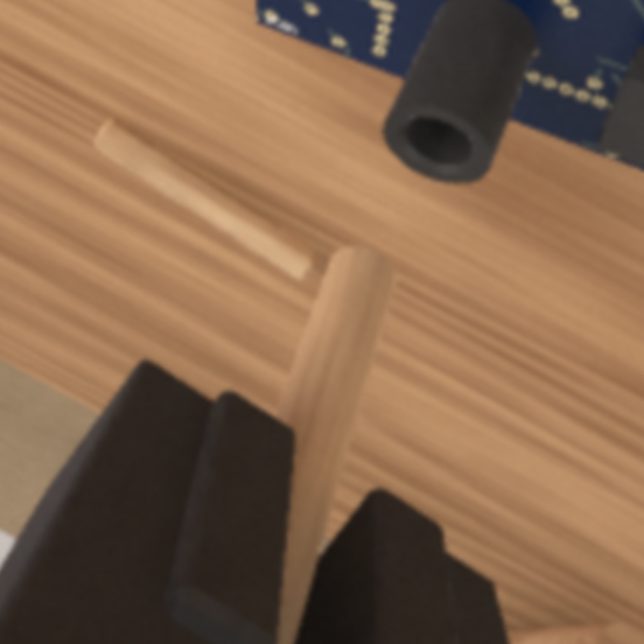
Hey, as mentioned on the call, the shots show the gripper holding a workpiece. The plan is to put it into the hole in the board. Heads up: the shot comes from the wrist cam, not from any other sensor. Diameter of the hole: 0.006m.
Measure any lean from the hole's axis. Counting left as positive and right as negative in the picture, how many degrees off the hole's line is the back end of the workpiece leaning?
-5°
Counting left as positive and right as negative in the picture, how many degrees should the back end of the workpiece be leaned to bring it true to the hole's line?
5°
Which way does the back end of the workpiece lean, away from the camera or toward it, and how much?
Toward the camera, 13 degrees.
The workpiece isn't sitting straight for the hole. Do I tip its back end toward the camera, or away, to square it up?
Away
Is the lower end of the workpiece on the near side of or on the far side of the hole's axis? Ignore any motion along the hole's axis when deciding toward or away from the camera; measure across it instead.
Far side
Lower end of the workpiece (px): (365, 264)
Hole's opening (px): (436, 146)
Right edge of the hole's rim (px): (469, 161)
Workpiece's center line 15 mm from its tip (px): (313, 425)
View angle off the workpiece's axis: 48°
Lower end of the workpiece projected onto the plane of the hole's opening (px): (414, 157)
